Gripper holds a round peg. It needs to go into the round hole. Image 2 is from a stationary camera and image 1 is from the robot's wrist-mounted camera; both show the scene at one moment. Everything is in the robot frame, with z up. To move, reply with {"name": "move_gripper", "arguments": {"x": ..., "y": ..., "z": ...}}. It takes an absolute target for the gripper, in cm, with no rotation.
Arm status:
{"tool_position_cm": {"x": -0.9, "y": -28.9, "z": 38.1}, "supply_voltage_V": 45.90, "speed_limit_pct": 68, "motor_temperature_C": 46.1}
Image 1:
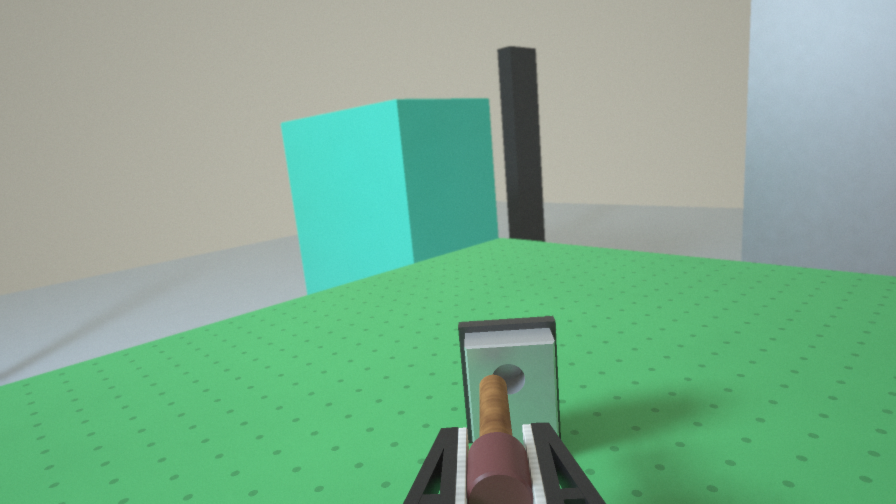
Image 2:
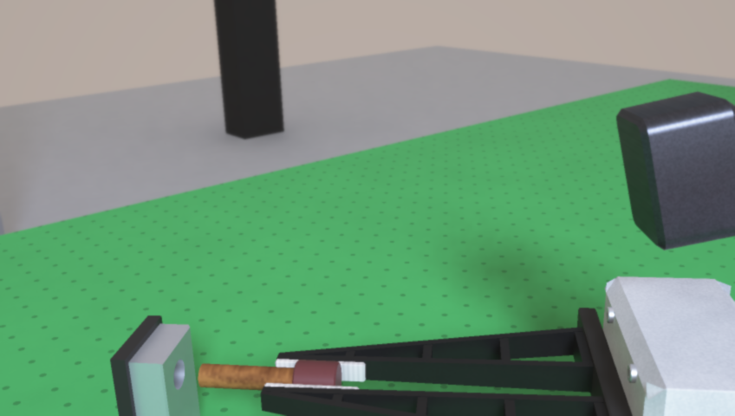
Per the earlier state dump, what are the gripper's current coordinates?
{"x": -0.9, "y": -28.9, "z": 38.1}
